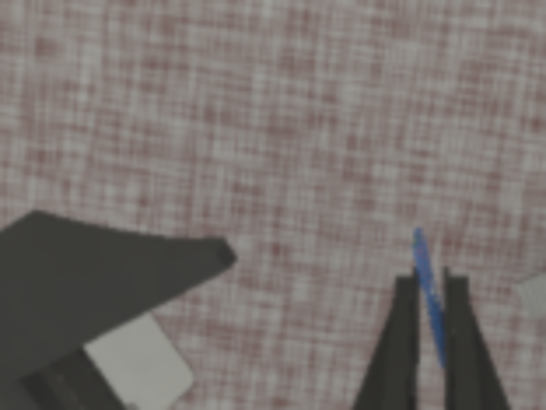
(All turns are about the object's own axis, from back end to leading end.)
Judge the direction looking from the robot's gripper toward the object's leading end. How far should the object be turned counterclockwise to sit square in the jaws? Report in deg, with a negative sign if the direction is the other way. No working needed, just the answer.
-13
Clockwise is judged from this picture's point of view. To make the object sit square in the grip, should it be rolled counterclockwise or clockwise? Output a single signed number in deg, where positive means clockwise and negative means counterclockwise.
13
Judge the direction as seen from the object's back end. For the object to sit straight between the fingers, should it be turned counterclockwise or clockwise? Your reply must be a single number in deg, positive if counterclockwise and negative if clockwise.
-13
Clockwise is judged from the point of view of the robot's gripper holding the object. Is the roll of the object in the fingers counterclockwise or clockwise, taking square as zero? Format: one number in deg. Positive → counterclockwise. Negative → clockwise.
13
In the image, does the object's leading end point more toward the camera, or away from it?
away
